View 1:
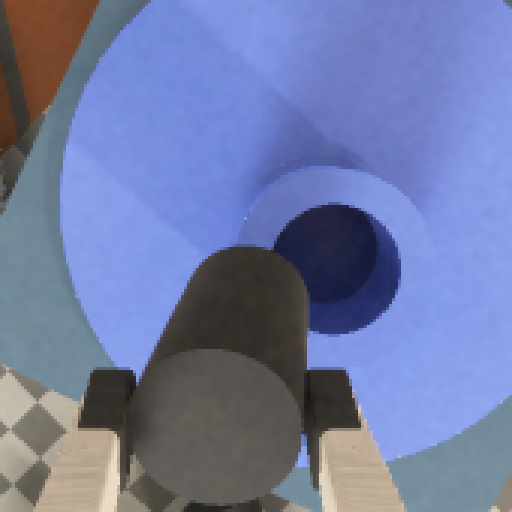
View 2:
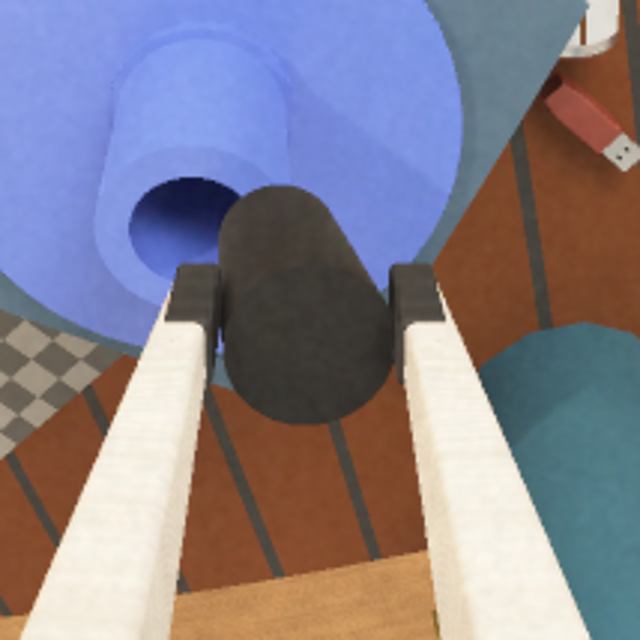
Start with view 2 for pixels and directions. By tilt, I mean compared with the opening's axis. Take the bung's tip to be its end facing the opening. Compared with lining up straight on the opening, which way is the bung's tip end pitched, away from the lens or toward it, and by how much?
Away from the lens, 15°

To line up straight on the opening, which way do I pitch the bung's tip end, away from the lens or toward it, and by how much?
Toward the lens, 15°

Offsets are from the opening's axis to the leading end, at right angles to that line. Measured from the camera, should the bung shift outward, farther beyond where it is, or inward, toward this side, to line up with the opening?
Outward

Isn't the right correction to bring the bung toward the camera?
No

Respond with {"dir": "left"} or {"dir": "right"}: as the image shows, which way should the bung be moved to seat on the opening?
{"dir": "left"}

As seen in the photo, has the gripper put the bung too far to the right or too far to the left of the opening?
It has put it too far to the right.

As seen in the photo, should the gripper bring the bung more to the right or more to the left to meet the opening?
It should bring it more to the left.

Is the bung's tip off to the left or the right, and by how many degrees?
The left, 4°
